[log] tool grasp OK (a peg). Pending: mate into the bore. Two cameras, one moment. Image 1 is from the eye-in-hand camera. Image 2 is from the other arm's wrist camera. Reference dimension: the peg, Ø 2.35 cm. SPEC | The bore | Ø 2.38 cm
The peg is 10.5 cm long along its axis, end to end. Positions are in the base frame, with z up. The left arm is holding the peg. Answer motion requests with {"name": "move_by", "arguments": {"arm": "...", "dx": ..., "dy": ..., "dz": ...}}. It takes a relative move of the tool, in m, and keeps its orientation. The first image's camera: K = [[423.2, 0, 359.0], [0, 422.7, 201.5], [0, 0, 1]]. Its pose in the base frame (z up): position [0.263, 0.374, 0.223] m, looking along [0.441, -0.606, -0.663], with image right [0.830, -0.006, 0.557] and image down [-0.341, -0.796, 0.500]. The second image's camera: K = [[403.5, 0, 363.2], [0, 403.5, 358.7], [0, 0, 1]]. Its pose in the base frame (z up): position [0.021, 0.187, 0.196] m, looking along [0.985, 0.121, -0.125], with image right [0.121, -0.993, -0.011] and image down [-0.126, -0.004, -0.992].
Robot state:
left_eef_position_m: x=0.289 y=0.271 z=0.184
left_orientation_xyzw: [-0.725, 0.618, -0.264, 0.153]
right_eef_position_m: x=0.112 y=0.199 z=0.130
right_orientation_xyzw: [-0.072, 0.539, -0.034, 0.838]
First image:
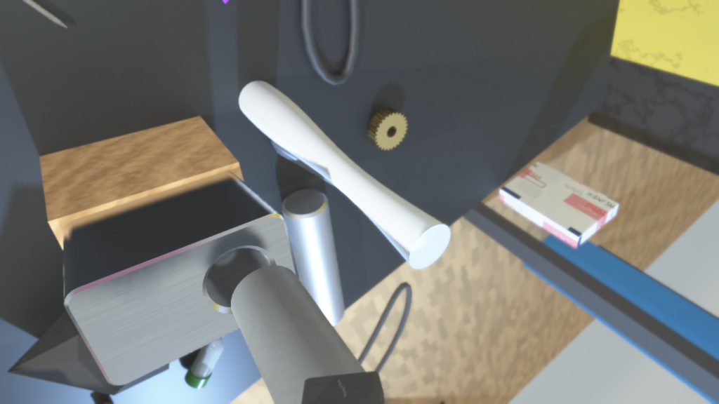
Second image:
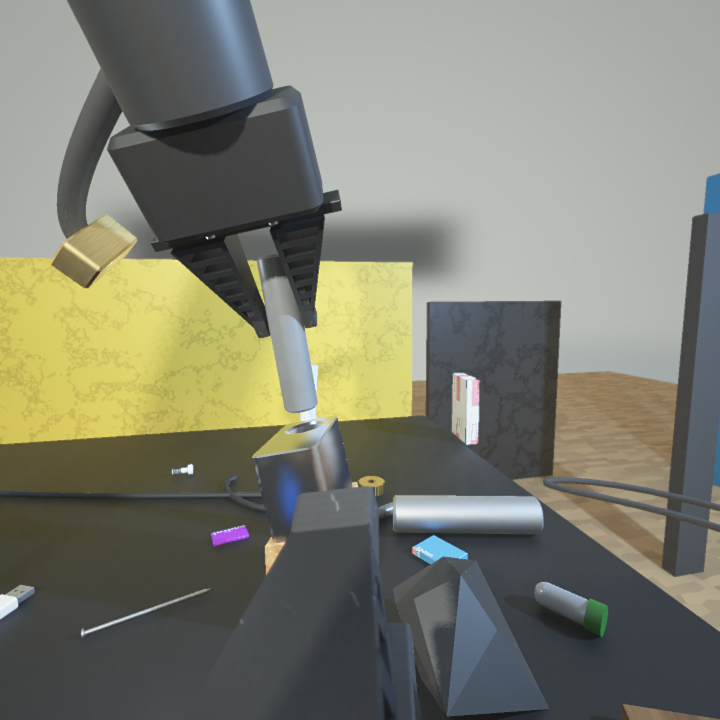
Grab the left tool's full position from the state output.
x=0.289 y=0.271 z=0.184
